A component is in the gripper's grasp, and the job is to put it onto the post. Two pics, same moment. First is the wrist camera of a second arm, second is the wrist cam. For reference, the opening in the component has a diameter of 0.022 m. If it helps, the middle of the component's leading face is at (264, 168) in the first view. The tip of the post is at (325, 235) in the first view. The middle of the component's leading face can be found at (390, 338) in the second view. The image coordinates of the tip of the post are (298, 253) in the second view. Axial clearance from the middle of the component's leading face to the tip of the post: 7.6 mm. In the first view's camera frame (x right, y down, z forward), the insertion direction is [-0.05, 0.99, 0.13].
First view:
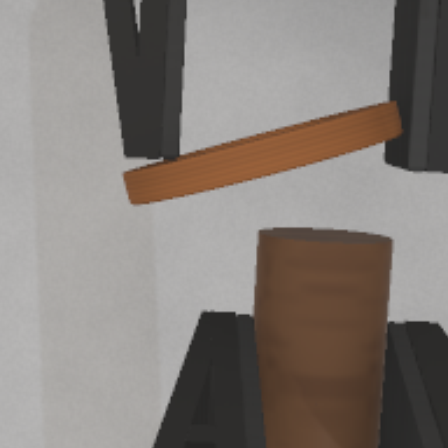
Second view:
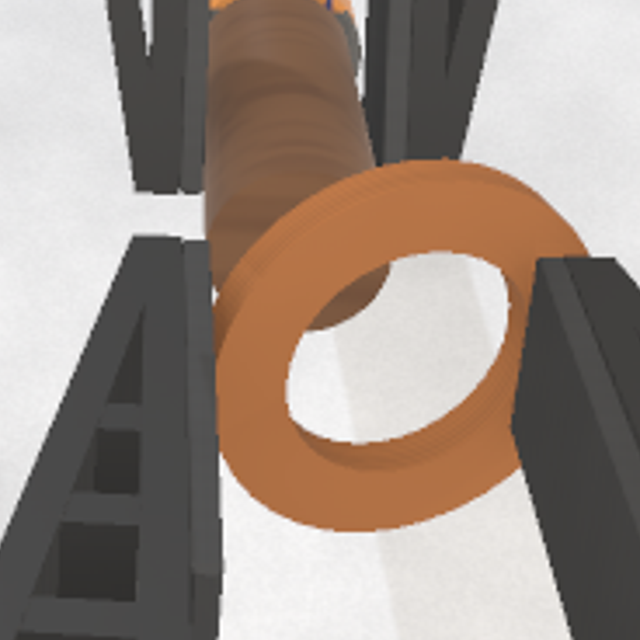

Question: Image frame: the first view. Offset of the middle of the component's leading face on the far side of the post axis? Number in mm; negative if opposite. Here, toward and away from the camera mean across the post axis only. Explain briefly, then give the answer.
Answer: The first view: leading end at (264, 168), post at (325, 235)
The second view: leading end at (390, 338), post at (298, 253)
Let g be the gap along the axis, d the offset away from the first view's camera, and s the offset to the right in the first view
s ≈ -7.9 mm
In the first view it looks 7.8 mm out along the axis: 0.99 g + 0.1 d = 7.8
In the second view it looks 8.0 mm out along the axis: 0.51 g + 0.83 d - 0.25 s = 8.0
Solving: g = 7.6 mm, d = 2.6 mm
So: +2.6
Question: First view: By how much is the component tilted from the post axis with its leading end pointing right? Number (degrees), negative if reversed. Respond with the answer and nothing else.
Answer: +18
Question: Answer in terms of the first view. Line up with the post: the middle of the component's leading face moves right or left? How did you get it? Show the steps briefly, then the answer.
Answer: Leading end at (264, 168), post at (325, 235)
Gap along the axis ≈ 7.6 mm
Pushed straight on, it lands at (261, 229)
Its miss has a component of 63.9 px left
Scale that way ≈ 8.06 px/mm
Offset = 63.9 / 8.06 = 7.9 mm
So: right
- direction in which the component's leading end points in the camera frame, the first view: [0.26, 0.96, 0.09]
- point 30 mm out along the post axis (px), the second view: (325, 458)
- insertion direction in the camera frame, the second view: [0.06, -0.43, 0.90]
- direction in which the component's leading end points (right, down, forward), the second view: [-0.24, -0.44, 0.87]
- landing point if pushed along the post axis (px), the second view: (381, 291)
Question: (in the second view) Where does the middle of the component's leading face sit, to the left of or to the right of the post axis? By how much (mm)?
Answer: right, 6.6 mm
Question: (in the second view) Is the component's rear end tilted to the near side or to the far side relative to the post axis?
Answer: far side
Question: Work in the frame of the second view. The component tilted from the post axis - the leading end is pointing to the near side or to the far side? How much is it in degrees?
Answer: near side, 5°
